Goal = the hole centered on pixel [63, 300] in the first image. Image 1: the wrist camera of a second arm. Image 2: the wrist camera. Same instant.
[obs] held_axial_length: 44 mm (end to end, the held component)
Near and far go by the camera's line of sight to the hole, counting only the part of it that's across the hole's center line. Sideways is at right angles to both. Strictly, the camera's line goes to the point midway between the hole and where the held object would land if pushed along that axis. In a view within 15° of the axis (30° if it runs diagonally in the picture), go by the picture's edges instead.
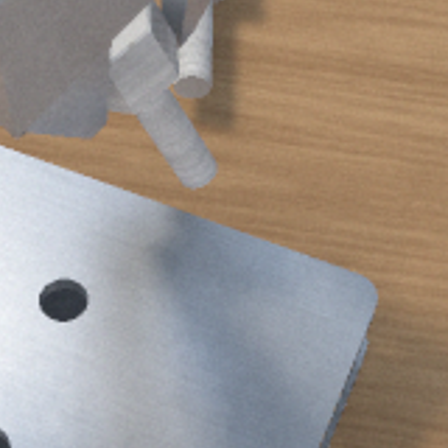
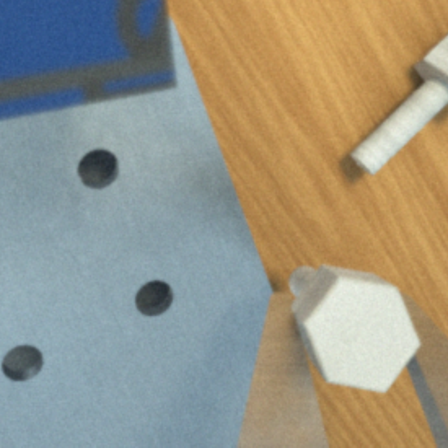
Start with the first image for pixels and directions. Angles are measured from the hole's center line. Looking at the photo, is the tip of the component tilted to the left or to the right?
To the right.
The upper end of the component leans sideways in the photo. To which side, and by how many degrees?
Left, 23.5°
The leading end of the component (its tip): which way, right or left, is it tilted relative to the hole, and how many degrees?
Right, 23.5°
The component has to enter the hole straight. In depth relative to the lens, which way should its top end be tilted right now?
Toward the lens
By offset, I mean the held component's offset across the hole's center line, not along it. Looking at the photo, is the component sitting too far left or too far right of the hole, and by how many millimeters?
Too far right, 26.1 mm
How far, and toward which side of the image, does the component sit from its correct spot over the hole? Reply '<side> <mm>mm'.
right 26.1mm
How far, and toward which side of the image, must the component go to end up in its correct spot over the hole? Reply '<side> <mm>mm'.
left 26.1mm
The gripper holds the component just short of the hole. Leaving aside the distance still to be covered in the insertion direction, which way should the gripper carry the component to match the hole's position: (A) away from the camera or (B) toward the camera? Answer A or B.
B
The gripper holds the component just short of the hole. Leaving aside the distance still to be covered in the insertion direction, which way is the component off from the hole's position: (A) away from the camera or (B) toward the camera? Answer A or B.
A
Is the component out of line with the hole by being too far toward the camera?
No
